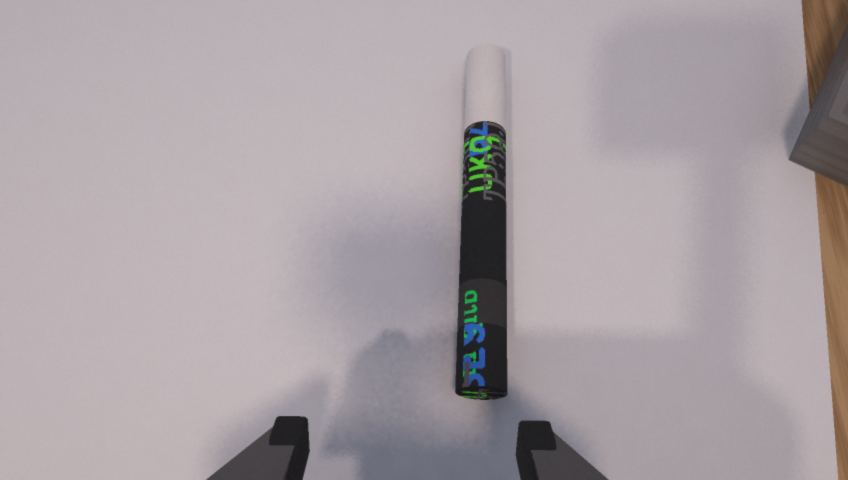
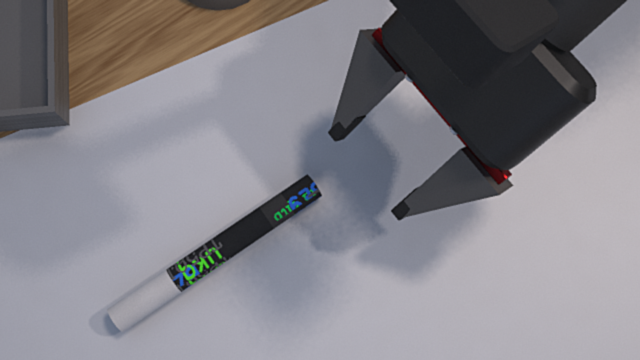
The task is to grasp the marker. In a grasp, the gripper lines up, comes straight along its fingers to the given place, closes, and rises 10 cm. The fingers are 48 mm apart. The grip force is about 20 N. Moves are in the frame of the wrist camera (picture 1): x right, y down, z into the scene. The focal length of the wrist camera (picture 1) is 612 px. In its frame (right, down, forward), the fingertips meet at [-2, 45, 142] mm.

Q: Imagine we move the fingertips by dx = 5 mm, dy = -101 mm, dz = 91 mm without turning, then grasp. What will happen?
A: A finger hits the marker on the way in.

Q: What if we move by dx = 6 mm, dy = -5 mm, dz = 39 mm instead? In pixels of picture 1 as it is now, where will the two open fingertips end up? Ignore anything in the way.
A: [355, 374] and [518, 377]

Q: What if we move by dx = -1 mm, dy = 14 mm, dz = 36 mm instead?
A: [328, 445] and [493, 448]

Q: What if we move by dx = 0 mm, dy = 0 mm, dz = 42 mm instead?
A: [335, 389] and [495, 392]
